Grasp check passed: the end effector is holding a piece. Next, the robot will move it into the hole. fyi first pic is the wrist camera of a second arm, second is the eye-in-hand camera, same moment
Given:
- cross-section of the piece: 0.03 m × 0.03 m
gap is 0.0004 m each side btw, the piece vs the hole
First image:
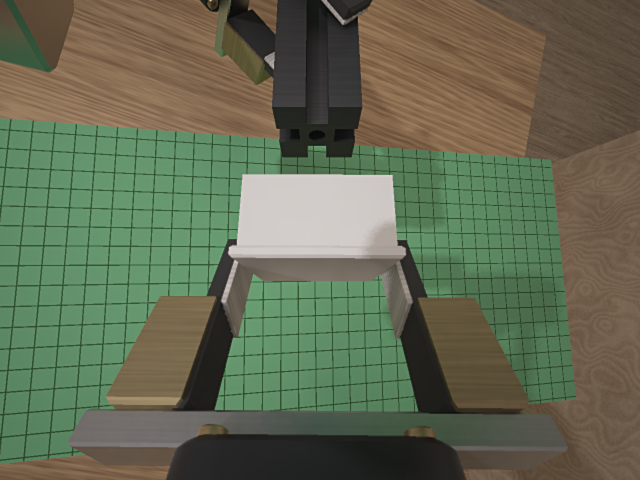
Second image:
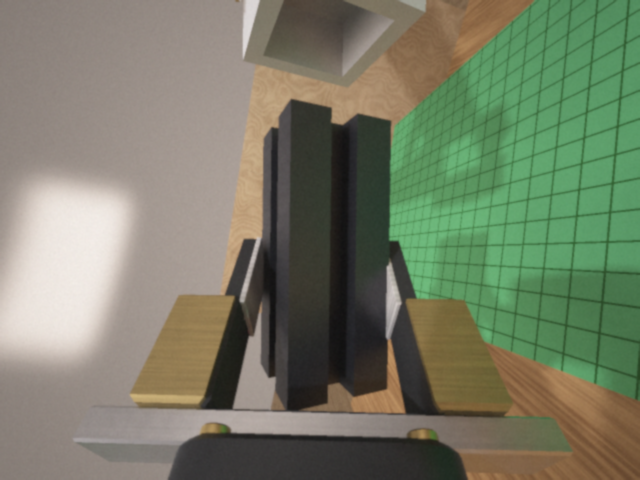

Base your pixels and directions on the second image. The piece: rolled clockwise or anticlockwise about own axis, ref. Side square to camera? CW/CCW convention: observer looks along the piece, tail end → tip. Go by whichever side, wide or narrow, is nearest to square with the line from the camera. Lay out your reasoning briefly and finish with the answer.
Across its tip, its midline runs from (274, 121) to (362, 137)
Square to the camera, that would run from (273, 130) to (369, 130)
So it's rolled about 24° clockwise
Final answer: Clockwise
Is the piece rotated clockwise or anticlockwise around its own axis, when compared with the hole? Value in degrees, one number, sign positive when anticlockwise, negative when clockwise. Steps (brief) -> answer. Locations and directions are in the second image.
Across its tip, its midline runs from (274, 121) to (362, 137)
Matched to the hole, that would run from (274, 121) to (362, 137)
So it's rolled about 0°
Final answer: 0
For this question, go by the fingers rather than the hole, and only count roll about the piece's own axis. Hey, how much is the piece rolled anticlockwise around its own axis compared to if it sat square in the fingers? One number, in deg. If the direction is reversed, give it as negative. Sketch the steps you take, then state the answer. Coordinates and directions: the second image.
Across its tip, its midline runs from (274, 121) to (362, 137)
Square in the fingers, that would run from (273, 130) to (369, 130)
So it's rolled about 24° clockwise
Final answer: -24
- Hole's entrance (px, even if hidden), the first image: (317, 204)
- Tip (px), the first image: (317, 135)
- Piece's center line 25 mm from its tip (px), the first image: (317, 82)
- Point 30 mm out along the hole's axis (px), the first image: (317, 131)
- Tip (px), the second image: (321, 130)
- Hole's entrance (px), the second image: (322, 39)
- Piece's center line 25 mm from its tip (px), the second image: (320, 210)
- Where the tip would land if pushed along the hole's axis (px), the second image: (322, 39)
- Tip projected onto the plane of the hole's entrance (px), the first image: (316, 204)
